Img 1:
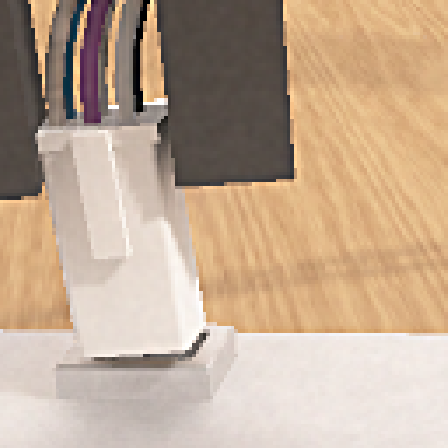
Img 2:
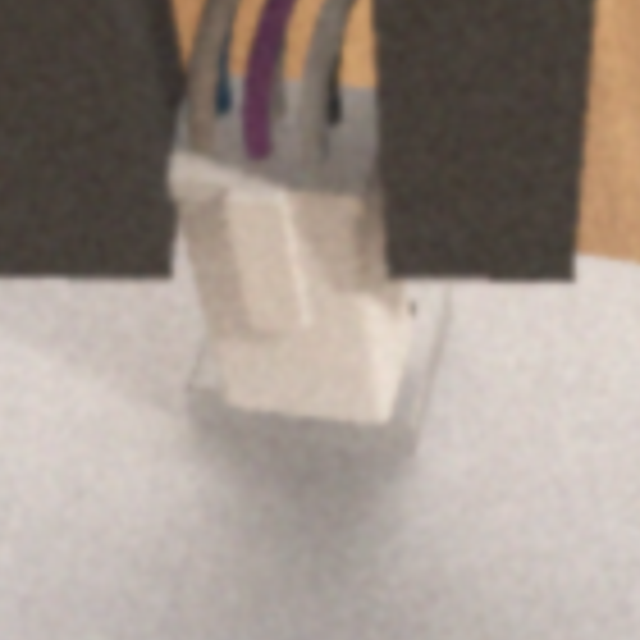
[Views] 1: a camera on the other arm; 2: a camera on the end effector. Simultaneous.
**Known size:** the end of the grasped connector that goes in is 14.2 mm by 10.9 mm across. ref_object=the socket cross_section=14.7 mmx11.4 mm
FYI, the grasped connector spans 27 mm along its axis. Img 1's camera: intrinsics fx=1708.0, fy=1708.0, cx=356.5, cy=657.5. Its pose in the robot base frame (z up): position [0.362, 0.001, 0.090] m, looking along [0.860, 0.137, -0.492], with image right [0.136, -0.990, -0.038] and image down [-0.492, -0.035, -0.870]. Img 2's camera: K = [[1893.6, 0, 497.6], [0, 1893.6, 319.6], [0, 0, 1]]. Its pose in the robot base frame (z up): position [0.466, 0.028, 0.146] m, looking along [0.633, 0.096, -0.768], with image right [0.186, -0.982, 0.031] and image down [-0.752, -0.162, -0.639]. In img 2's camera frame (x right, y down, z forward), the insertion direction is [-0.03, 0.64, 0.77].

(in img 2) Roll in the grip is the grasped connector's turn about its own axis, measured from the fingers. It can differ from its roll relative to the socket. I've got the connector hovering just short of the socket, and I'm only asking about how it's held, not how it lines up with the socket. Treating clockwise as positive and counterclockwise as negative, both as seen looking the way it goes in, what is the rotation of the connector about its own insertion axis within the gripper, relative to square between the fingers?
11°

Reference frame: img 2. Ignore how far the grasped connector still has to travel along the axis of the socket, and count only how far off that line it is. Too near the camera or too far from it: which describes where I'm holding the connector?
Too near the camera.

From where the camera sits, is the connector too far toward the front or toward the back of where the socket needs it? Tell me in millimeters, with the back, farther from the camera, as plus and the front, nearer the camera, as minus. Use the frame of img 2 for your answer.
-5.4 mm
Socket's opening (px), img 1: [146, 344]
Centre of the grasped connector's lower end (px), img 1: [143, 340]
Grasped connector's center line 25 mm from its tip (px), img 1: [106, 138]
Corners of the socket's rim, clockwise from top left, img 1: [103, 329], [211, 329], [192, 359], [79, 358]
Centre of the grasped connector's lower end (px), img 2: [319, 366]
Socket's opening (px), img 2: [322, 333]
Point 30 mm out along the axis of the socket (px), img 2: [306, 80]
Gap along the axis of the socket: 2.2 mm
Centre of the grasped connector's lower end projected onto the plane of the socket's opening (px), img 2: [320, 383]
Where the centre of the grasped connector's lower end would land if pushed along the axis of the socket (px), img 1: [145, 358]

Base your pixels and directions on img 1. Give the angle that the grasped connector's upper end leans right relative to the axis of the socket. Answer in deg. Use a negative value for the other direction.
-4
